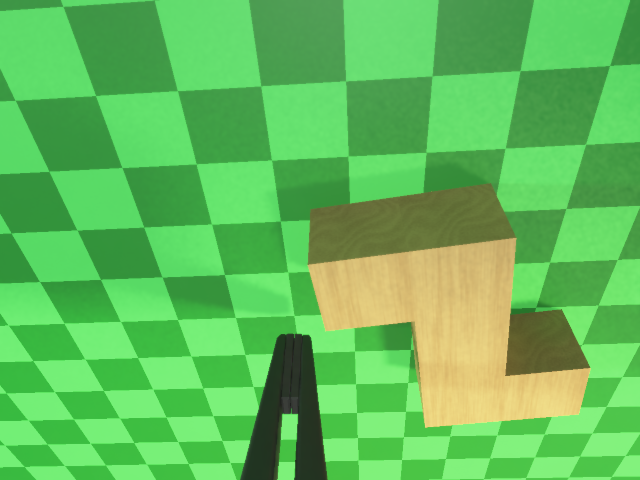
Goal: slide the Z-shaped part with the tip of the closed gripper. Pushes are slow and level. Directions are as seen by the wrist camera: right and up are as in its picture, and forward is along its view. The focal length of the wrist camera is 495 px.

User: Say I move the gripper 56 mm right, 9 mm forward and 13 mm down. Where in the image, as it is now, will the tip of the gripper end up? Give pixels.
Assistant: (474, 375)

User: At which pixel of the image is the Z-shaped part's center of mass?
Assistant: (454, 319)

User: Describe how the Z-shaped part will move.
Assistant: It slides, and turns counterclockwise by about 25° (seen from above).

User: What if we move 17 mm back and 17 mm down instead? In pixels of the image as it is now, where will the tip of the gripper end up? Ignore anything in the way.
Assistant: (291, 418)

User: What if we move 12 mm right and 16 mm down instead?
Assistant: (335, 396)
